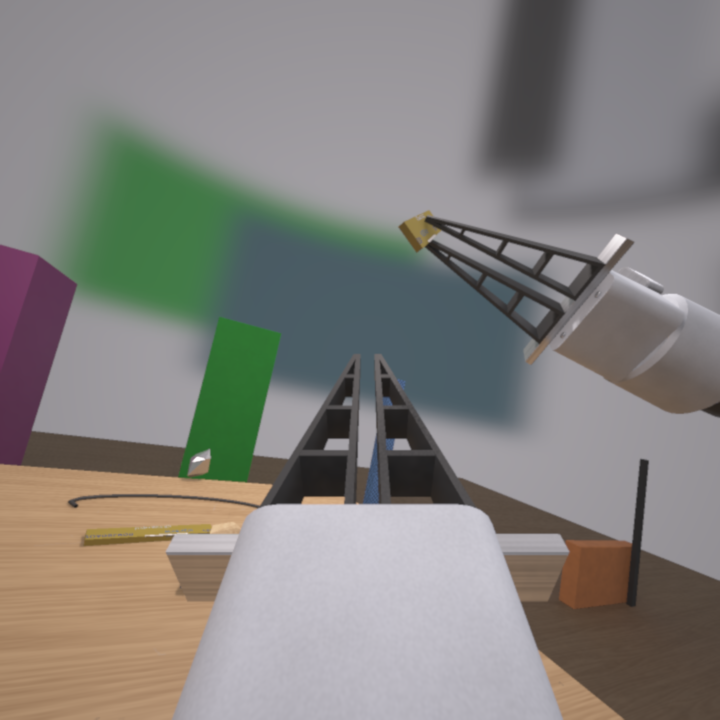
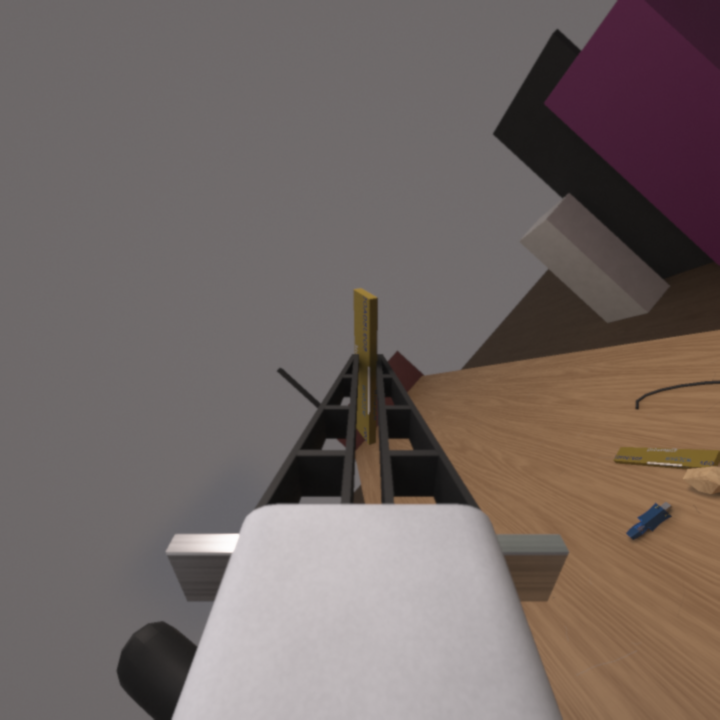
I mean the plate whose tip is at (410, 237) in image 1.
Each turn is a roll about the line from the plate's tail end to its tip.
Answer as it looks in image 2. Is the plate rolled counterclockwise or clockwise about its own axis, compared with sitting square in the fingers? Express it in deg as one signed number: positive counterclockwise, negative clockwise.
26

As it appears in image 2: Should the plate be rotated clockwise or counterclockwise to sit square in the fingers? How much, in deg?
clockwise, 26 deg

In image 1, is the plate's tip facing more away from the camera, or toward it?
toward

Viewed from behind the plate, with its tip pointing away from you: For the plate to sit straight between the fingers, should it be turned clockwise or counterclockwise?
clockwise

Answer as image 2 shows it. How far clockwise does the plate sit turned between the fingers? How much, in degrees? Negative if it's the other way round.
-26
